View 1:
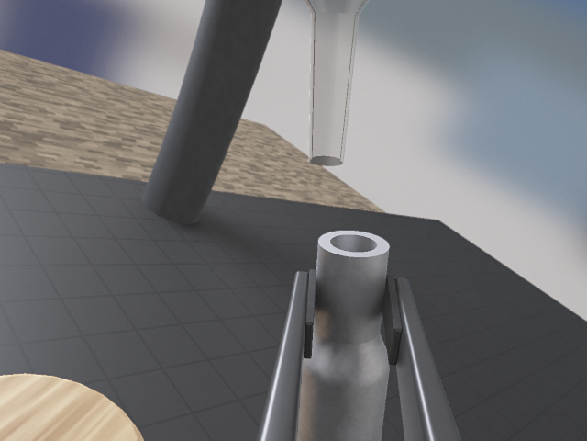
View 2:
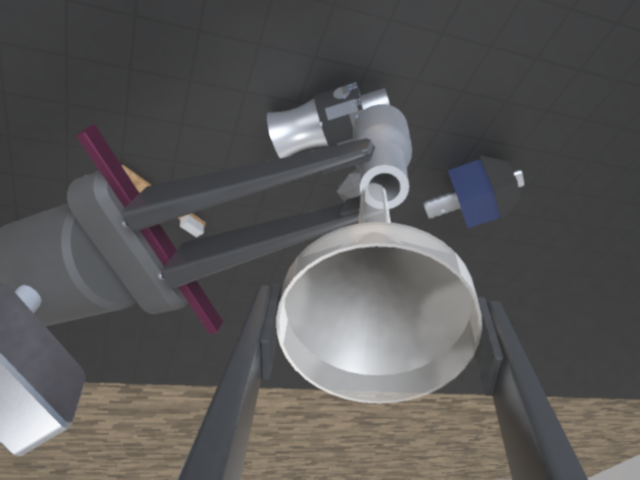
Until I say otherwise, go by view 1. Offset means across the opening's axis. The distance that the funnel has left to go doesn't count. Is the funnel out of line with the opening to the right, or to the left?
left
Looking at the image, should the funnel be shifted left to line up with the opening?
No
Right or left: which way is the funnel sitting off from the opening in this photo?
left
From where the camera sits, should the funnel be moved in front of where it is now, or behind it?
behind
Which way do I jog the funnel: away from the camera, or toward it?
away
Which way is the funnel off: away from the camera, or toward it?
toward
